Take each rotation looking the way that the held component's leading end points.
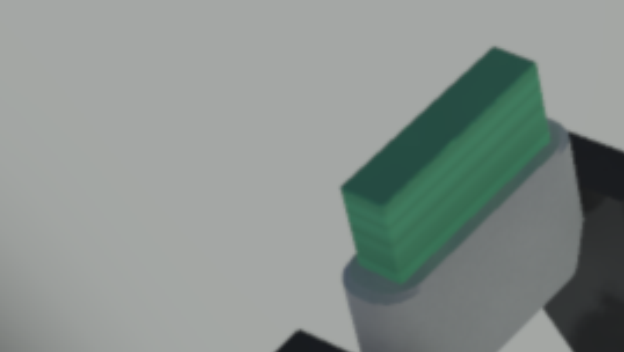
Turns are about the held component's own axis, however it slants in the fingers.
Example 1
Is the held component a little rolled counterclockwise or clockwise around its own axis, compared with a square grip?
counterclockwise
